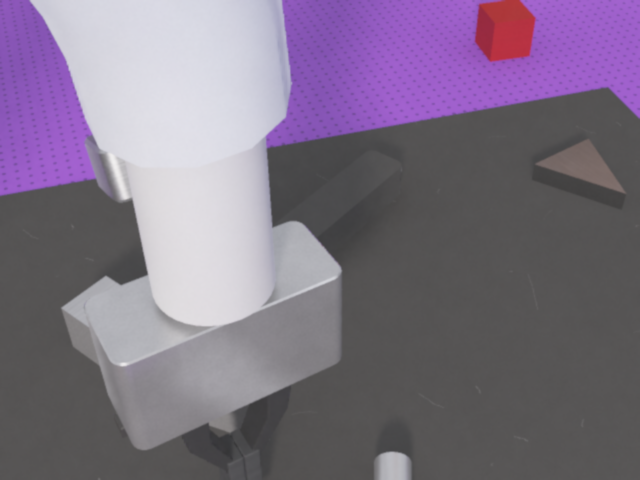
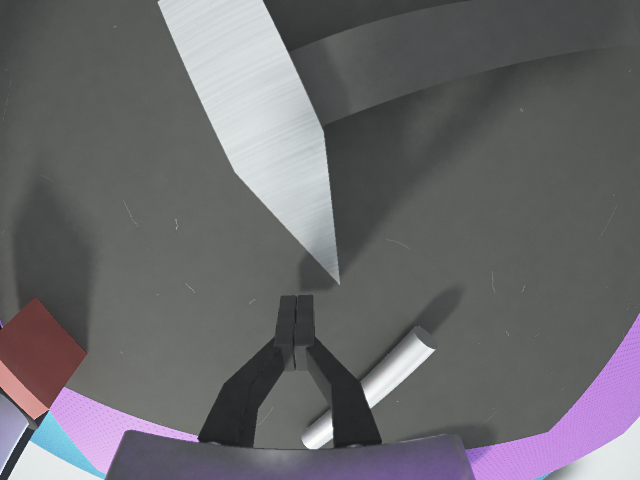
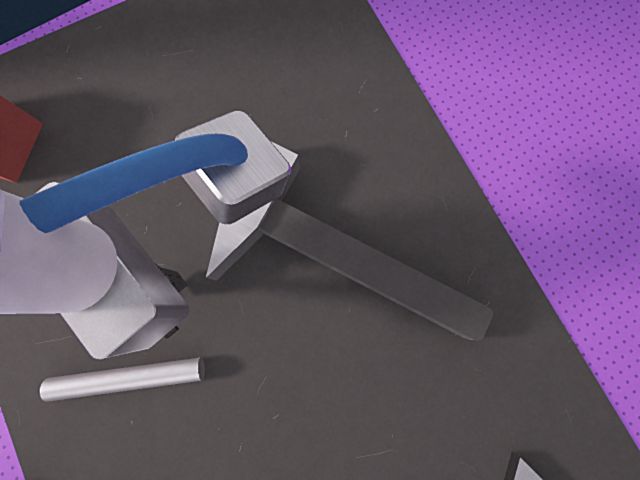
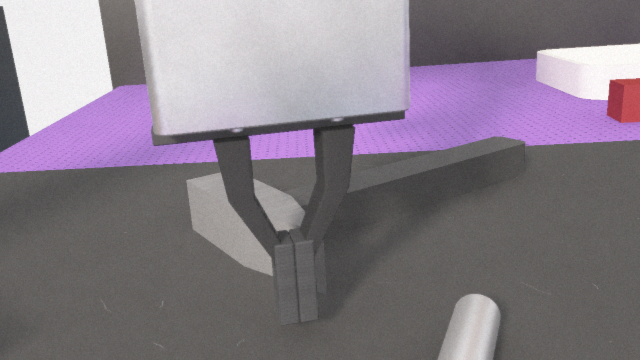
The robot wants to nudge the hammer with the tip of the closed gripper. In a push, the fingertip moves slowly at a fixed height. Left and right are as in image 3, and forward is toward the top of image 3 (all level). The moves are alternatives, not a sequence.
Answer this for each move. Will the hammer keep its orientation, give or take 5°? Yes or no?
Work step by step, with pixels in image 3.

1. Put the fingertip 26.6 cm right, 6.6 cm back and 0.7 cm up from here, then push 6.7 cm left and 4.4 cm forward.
Center of mass: [266, 208]
Path: [520, 371] to [428, 312]
Looking along the push, its line passes 0.1 cm right of the center of mass.
That leaves almost no lever to turn it.
Answer: Yes

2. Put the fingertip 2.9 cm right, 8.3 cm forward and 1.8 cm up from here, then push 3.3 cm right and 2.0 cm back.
Center of mass: [266, 208]
Path: [210, 177] to [251, 202]
Looking along the push, its line passes 0.3 cm right of the center of mass.
That leaves almost no lever to turn it.
Answer: Yes

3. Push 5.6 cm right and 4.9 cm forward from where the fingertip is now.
Center of mass: [266, 208]
Path: [175, 284] to [247, 224]
Looking along the push, its line passes 0.2 cm left of the center of mass.
The fingertip meets that side 52° from head-on, so it slides along it, and the force ends up right of the center of mass.
That turns it counterclockwise.
Answer: No

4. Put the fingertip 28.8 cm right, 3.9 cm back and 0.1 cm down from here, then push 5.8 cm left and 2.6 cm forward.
Center of mass: [266, 208]
Path: [540, 334] to [463, 300]
Looking along the push, its line passes 0.3 cm left of the center of mass.
That leaves almost no lever to turn it.
Answer: Yes
